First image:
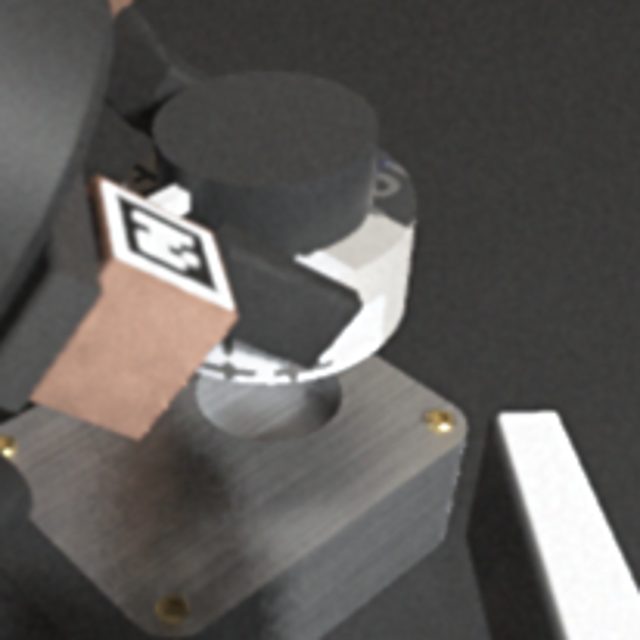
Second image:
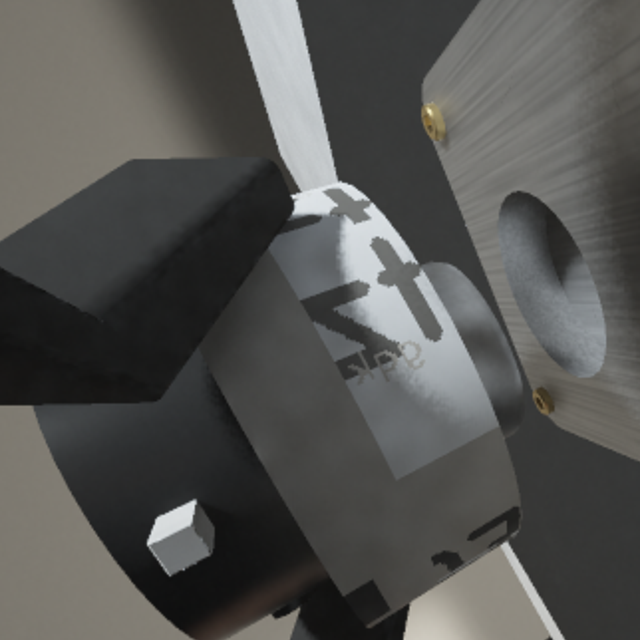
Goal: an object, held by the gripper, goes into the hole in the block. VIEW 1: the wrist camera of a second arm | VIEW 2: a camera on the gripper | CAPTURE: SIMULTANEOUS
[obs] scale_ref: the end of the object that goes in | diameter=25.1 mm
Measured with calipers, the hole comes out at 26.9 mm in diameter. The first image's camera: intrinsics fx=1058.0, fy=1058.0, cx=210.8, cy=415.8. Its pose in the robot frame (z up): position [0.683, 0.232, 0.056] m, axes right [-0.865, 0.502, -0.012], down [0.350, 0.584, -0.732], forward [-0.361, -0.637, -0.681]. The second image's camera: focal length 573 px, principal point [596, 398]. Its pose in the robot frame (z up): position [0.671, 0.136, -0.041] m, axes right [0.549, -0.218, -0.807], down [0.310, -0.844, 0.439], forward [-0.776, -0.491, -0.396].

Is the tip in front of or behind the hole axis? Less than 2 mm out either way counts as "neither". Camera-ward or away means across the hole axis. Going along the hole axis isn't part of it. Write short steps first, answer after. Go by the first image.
The first image: tip at [265, 325], hole at [269, 391]
The second image: tip at [476, 348], hole at [547, 290]
Let g be the gap along the axis, d the offset away from the first image's camera, and s the offset to the right in the first image
s ≈ -1.1 mm
In the first image it looks 11.6 mm out along the axis: 0.75 g + 0.66 d = 11.6
In the second image it looks 3.4 mm across the axis (down is positive): 0.6 d - 0.8 s = 3.4
Solving: g = 11.8 mm, d = 4.2 mm
=> behind
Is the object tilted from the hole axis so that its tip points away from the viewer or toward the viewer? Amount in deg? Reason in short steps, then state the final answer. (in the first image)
If it were straight, the object would be seen about 52° from end-on
It's seen about 50° from end-on
Its back end leans 52 - 50 = 2° toward the viewer, so its tip points away from the viewer
=> 2° away
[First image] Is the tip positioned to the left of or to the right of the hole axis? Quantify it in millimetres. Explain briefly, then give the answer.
Tip at [265, 325], hole at [269, 391]
Gap along the axis ≈ 11.9 mm
Pushed straight in, it lands at [263, 376]
Its miss has a component of 6.0 px to the left
Scale that way ≈ 5.4 px/mm
Offset = 6.0 / 5.4 = 1.1 mm
=> 1.1 mm left
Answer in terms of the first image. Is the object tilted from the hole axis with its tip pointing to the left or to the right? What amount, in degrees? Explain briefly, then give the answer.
Tip at [265, 325]
30 mm back along its center line: [265, 181]
If it were straight, that would be at [269, 177]
The difference has a component of 4.1 px to the left
At about 6.27 px/mm, that's 4.1 / 6.27 = 0.7 mm
Its back end leans asin(0.7 / 30) = 1° that way, so its tip points to the right
=> 1° right
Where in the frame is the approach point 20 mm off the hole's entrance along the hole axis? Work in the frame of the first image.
[272, 303]
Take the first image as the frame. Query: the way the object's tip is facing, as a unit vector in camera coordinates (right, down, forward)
[0.04, 0.71, 0.70]
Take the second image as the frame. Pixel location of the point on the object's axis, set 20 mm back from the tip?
[330, 414]
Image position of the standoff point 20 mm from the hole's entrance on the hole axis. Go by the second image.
[412, 348]
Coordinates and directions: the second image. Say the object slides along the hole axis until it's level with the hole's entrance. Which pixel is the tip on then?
[550, 315]
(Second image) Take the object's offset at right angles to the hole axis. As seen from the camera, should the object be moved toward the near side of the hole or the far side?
near
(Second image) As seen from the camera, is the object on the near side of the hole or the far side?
far
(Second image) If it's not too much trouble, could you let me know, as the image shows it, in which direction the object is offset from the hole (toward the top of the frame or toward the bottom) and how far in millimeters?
Toward the bottom of the frame, 3.3 mm
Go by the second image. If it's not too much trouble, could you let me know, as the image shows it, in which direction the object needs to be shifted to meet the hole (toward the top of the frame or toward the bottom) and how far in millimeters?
Toward the top of the frame, 3.3 mm
